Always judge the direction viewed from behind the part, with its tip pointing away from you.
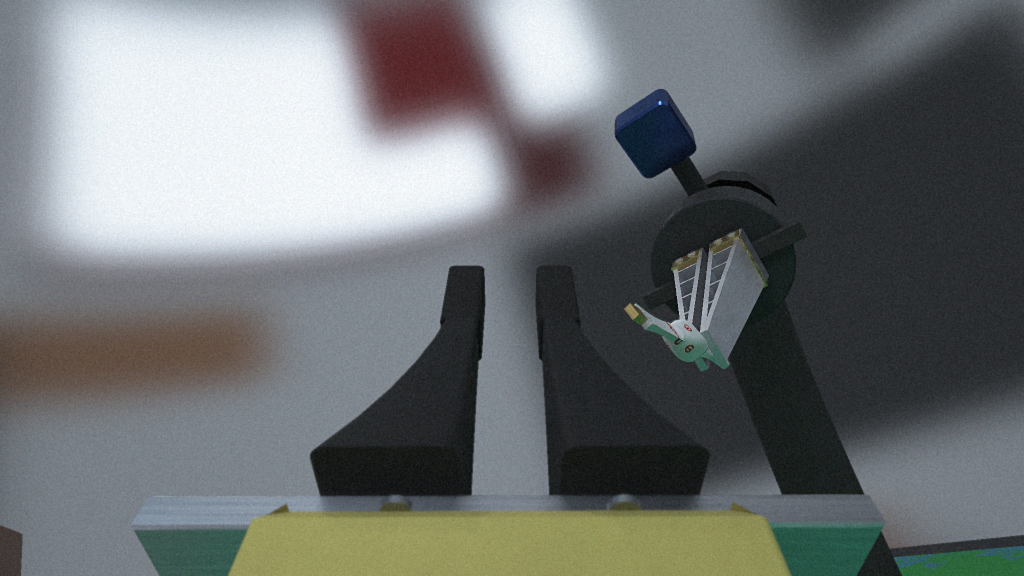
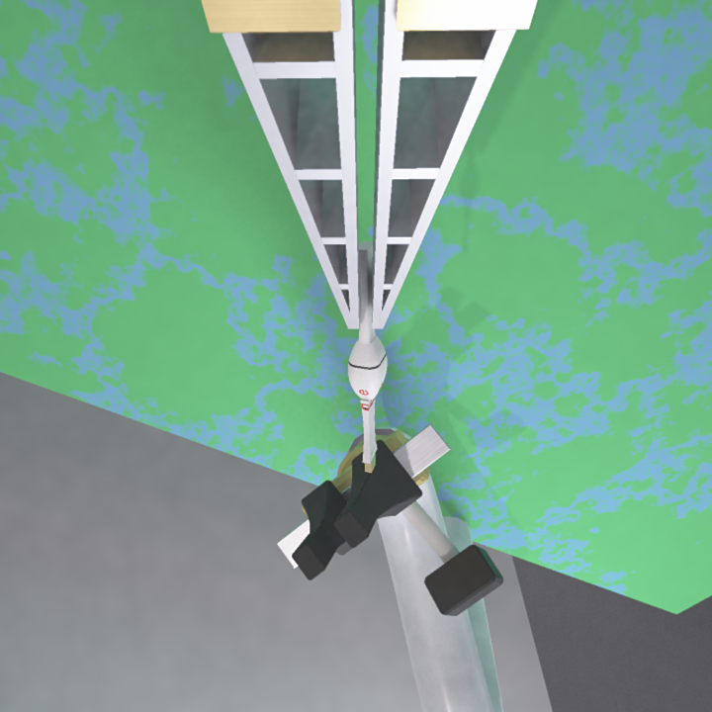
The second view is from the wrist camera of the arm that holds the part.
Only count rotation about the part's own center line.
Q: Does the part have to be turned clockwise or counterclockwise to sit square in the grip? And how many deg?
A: Counterclockwise, 18.6°
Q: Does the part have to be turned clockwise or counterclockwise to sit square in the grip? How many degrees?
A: Counterclockwise, 18.6°
